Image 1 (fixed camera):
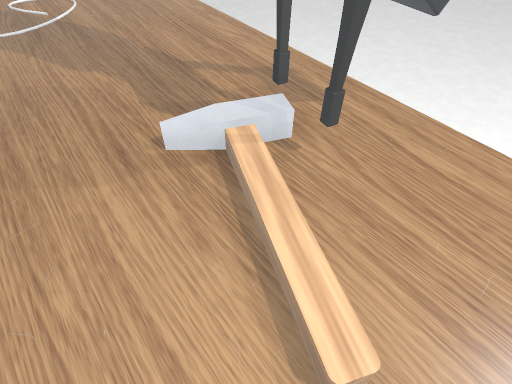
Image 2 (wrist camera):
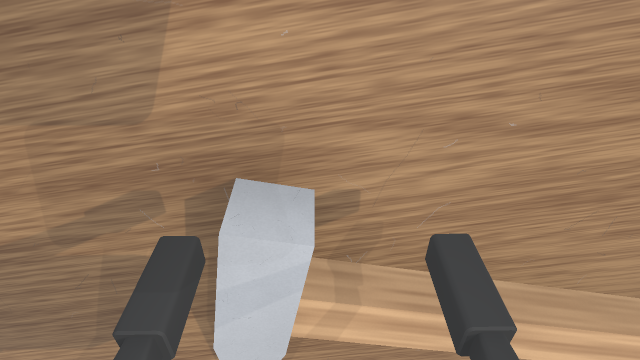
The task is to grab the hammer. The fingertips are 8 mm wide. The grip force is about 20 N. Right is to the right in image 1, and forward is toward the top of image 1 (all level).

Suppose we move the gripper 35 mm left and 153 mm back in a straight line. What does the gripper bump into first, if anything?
Nothing
